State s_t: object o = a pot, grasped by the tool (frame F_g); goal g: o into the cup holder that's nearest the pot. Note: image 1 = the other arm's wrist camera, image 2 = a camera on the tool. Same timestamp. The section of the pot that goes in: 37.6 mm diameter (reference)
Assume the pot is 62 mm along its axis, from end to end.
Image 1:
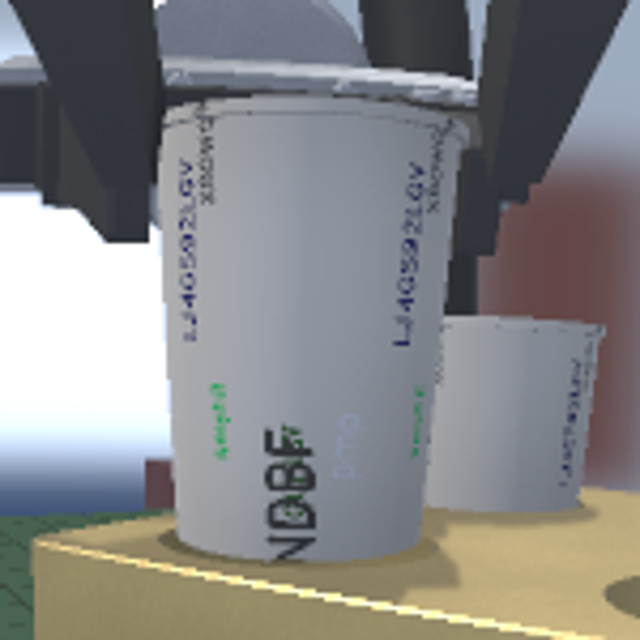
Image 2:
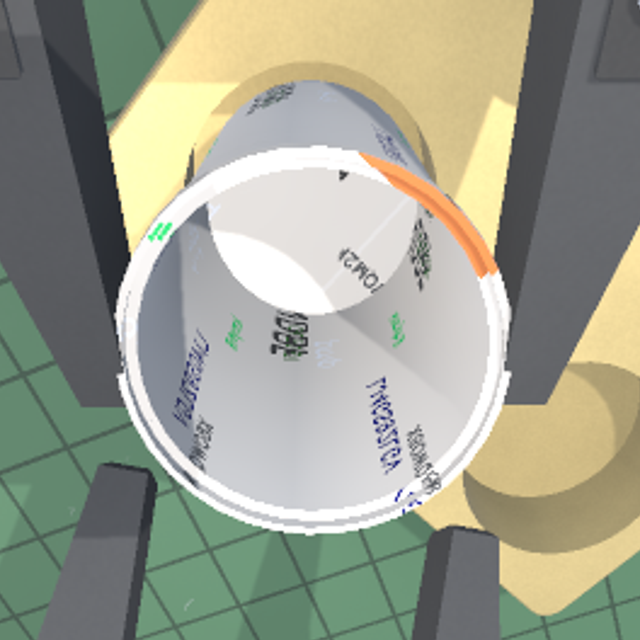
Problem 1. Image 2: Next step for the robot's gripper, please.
It's lined up and straight, so push it straight in.
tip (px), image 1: (298, 534)
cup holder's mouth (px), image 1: (299, 540)
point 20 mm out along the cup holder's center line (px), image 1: (303, 411)
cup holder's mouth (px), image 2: (311, 211)
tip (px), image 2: (312, 207)
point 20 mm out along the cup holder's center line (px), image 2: (314, 247)
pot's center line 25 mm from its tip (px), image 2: (313, 259)
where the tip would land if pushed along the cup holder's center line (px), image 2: (312, 206)
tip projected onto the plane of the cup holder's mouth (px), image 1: (298, 539)
